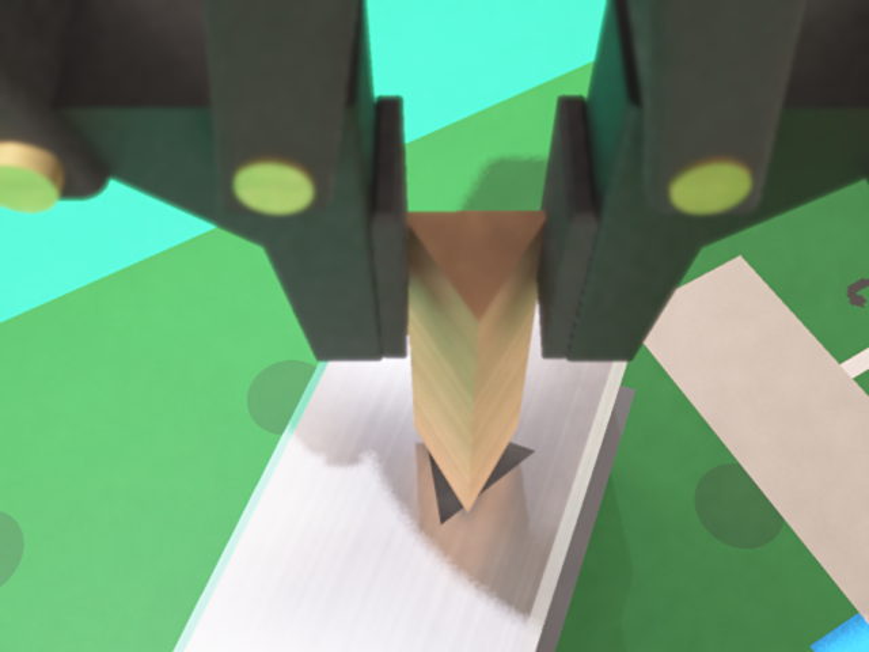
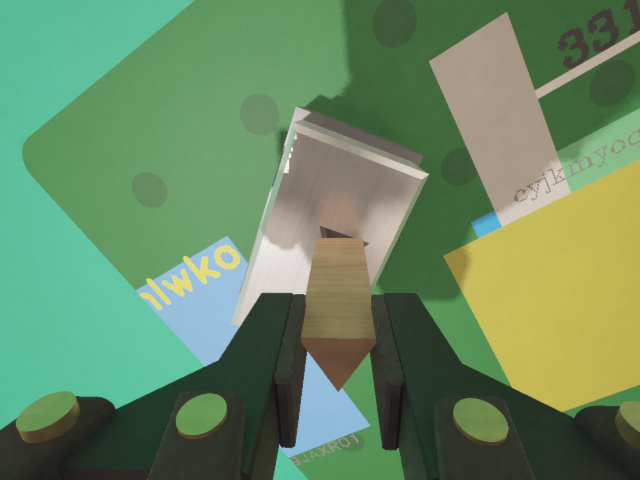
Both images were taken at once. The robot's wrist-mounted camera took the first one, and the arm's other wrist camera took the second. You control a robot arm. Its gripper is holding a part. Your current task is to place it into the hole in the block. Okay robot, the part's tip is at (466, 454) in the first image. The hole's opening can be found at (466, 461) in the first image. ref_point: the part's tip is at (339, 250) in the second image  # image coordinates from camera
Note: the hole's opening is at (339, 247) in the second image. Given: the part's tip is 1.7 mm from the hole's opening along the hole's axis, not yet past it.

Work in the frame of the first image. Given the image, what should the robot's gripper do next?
Twist the part 20.9° clockwise, as seen from its back end. Then slide it straight in.
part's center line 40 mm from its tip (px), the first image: (475, 260)
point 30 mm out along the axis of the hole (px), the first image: (474, 335)
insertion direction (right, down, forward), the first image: [0.00, 0.51, 0.86]
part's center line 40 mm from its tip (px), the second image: (338, 348)
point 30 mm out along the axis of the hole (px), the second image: (339, 308)
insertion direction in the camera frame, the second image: [0.04, -0.37, 0.93]
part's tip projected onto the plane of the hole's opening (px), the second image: (339, 247)
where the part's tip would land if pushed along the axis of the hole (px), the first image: (466, 460)

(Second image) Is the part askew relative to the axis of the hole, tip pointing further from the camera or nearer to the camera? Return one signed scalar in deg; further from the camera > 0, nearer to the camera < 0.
0.3
